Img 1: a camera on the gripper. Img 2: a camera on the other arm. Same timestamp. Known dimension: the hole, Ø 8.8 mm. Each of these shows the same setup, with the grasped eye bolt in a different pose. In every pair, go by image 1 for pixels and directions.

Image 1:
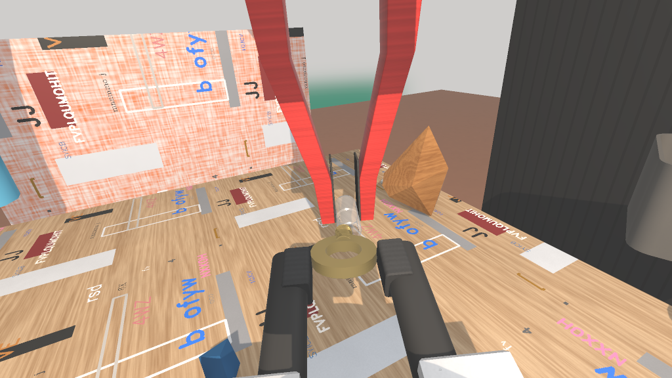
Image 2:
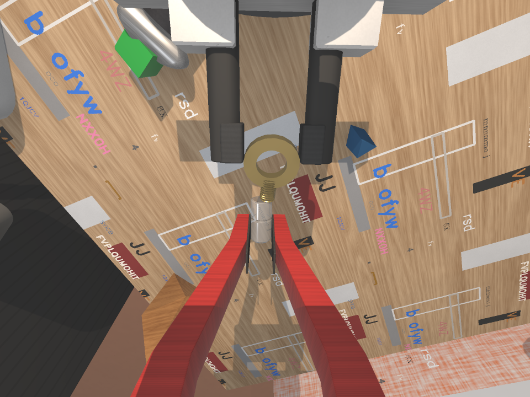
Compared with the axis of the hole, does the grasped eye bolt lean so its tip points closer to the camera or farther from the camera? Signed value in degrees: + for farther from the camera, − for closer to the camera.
15
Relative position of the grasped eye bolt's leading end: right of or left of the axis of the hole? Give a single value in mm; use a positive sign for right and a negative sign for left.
-3
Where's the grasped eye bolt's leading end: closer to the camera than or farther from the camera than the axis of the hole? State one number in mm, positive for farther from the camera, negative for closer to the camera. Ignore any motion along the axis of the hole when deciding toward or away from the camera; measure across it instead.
-2
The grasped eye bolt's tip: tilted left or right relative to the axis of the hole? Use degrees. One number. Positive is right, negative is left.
3
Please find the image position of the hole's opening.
(349, 232)
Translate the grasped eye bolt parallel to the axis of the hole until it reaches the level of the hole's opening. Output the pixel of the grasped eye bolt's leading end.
(343, 230)
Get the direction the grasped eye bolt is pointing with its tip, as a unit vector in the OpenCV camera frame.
[0.02, -0.31, 0.95]

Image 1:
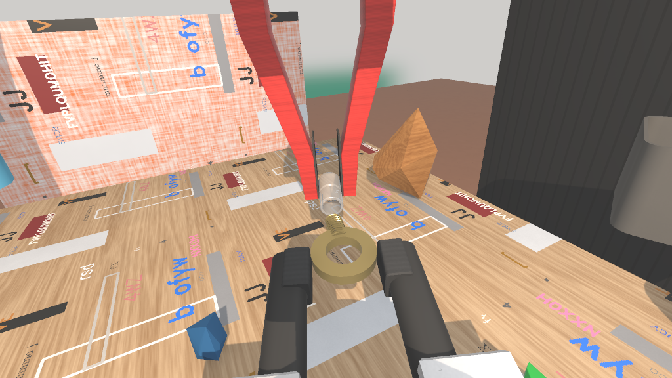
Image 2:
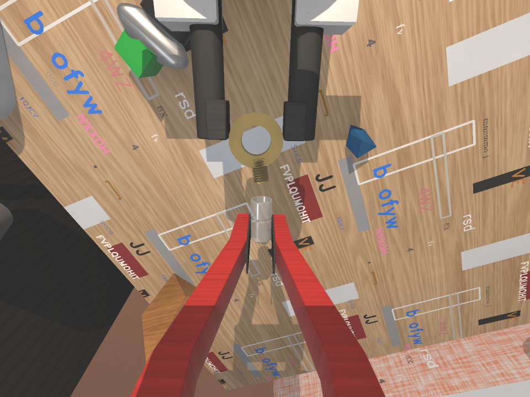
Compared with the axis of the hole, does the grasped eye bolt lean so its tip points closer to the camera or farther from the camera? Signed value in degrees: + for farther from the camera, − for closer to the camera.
-1
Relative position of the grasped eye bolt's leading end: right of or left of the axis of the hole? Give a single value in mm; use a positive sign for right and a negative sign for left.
0
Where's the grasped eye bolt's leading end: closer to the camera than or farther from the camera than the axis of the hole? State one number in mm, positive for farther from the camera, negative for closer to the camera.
0
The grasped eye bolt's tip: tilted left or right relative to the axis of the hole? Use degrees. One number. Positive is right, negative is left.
-8
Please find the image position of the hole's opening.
(331, 206)
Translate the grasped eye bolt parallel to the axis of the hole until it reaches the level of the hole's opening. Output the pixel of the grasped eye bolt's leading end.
(331, 206)
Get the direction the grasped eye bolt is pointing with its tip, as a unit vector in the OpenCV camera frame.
[-0.21, -0.57, 0.80]
